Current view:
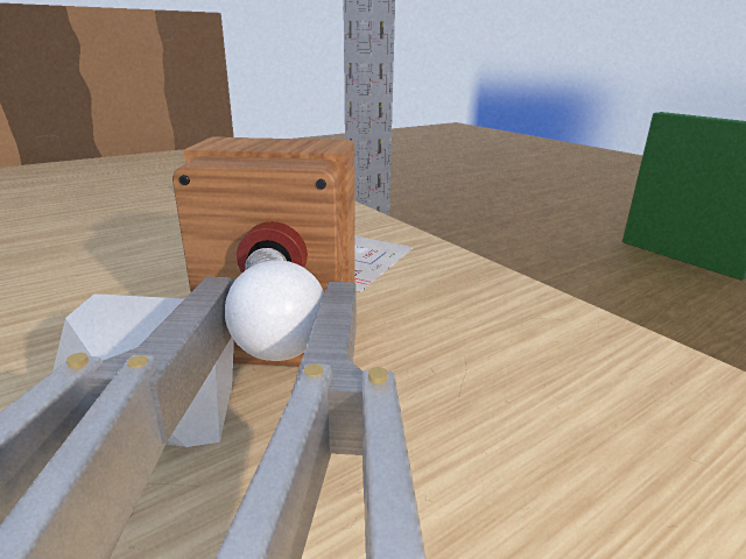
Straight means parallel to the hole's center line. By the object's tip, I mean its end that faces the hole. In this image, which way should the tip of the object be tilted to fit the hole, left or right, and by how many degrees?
Right, 20 degrees
